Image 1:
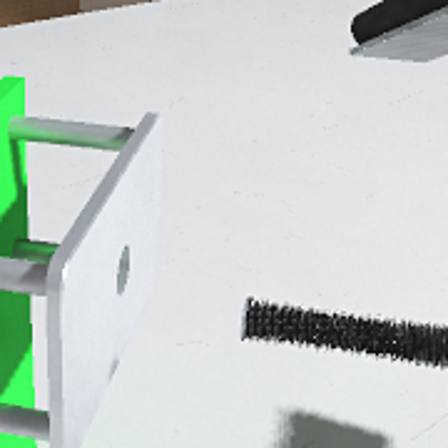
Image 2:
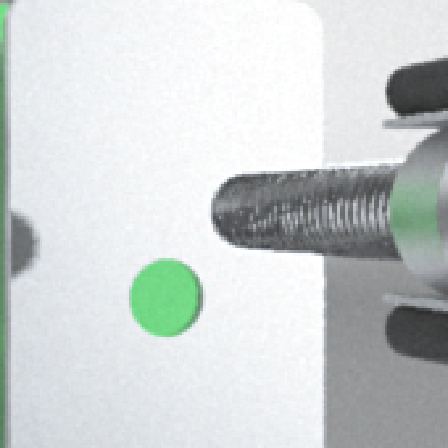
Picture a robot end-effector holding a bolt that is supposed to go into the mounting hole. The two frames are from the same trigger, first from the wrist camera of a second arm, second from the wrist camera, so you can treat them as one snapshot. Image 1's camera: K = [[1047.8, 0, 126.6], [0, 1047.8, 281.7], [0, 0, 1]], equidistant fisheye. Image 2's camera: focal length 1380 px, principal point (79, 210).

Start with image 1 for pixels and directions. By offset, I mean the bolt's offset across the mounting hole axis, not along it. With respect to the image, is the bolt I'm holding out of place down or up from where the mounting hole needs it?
down

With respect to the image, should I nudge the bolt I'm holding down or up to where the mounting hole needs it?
up

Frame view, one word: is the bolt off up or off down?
down

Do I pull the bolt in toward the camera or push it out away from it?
Push it out away from the camera, 8.8 mm.
